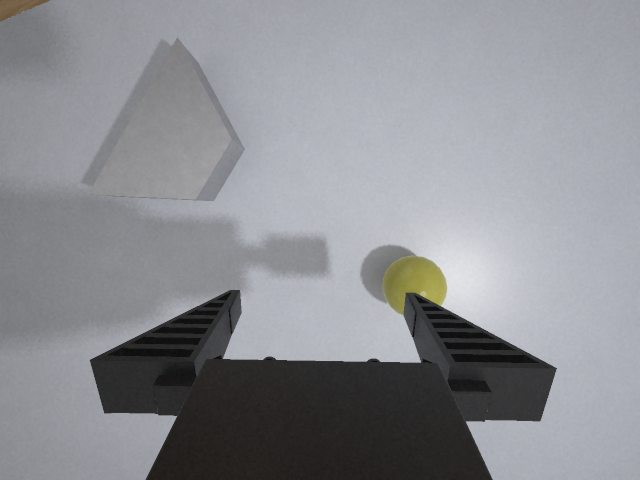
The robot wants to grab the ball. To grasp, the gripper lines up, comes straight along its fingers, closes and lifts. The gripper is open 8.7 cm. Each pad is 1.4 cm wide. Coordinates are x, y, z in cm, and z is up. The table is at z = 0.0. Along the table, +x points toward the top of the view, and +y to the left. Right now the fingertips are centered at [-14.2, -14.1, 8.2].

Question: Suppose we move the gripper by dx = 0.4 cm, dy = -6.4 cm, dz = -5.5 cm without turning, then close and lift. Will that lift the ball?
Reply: Yes.

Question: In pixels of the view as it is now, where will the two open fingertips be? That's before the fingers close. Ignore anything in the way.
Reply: [351, 275] and [477, 277]

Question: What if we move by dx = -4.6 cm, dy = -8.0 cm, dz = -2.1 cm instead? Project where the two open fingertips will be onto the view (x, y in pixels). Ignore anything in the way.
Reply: [382, 367] and [526, 369]

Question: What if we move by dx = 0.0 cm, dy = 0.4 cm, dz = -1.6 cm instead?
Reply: [240, 293] and [390, 296]

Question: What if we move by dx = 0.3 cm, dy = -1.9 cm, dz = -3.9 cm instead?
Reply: [284, 281] and [419, 283]

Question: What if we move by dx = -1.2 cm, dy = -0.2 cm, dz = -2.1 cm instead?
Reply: [253, 311] and [399, 314]

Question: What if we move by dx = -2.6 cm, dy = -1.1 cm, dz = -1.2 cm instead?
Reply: [266, 340] and [418, 342]

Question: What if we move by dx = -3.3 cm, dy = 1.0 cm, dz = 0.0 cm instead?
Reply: [223, 361] and [384, 364]
